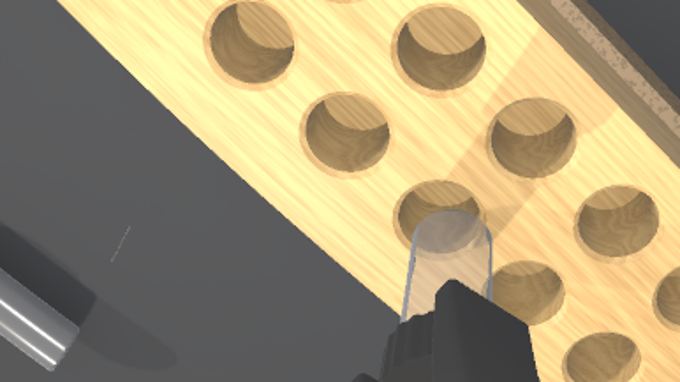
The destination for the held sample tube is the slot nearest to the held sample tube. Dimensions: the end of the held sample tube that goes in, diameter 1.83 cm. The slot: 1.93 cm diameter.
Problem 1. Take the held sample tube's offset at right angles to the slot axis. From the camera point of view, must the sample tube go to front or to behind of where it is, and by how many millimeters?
To front, 2.2 mm

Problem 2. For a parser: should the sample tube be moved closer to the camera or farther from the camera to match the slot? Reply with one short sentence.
It should be moved closer to the camera.

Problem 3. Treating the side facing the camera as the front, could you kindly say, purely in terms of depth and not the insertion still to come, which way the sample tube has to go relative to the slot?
Toward the front

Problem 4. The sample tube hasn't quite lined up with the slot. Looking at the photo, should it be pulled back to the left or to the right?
It should be pulled back to the left.

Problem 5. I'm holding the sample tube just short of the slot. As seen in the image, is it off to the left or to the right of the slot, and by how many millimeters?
To the right, 3.4 mm

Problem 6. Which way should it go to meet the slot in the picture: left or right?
Left
